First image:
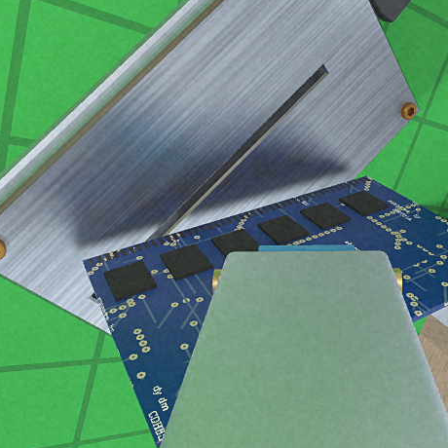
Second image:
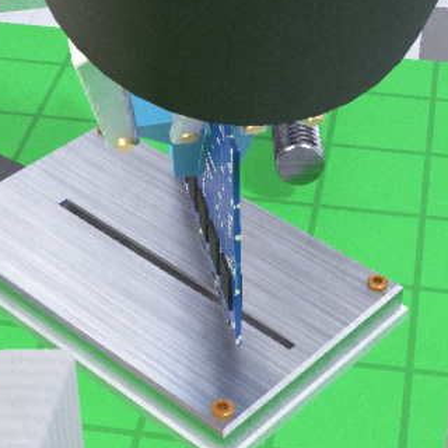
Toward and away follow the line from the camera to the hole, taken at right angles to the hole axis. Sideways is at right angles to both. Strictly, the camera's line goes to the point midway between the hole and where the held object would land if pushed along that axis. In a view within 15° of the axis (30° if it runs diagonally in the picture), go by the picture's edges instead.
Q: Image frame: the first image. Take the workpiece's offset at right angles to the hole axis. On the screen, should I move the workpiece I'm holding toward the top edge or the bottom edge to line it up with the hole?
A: top
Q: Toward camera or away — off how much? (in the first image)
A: 12.9 mm away from the camera.
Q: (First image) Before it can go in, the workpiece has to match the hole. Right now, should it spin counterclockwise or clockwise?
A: counterclockwise
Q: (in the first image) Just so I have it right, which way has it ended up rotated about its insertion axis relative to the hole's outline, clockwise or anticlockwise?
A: Clockwise
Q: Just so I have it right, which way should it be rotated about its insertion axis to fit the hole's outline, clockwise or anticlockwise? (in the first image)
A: Anticlockwise
